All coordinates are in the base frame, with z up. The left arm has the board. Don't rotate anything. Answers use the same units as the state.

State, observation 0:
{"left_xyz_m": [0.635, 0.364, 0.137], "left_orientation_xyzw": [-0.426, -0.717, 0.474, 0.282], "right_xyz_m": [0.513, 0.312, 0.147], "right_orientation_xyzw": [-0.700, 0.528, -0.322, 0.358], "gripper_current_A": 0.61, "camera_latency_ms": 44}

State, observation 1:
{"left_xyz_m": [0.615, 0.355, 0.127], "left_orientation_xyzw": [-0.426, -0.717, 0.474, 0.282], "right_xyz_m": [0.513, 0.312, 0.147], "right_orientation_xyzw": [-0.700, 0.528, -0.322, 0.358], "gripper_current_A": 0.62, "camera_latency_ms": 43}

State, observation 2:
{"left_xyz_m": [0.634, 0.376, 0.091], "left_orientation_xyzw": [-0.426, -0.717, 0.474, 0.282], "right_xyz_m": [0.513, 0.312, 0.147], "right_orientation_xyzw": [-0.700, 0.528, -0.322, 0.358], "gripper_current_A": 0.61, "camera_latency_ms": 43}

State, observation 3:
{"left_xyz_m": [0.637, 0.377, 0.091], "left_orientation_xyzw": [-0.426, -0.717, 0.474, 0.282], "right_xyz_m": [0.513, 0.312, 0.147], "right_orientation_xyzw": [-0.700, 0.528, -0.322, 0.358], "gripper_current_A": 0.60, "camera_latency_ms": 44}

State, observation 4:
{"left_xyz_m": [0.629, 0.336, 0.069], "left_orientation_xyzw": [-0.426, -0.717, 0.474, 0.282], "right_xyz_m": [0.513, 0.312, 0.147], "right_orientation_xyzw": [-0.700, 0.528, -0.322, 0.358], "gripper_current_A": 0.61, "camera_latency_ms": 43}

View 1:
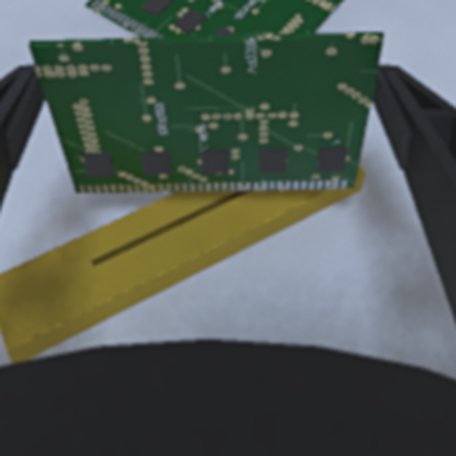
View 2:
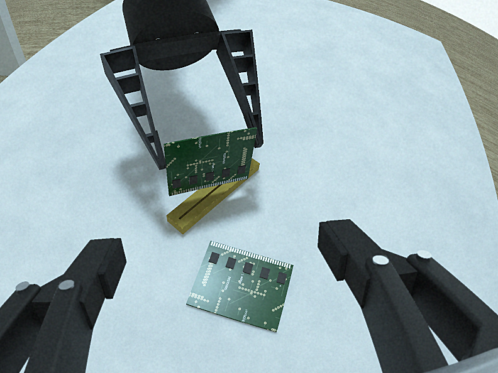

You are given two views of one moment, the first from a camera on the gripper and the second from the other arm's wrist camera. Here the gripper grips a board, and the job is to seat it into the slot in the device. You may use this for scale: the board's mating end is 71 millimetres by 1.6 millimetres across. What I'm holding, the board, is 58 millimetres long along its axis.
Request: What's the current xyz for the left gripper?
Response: [0.629, 0.336, 0.069]
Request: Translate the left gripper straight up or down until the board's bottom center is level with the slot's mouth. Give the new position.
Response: [0.629, 0.336, 0.060]
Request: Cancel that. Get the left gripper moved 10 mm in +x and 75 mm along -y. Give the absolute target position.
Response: [0.639, 0.261, 0.069]
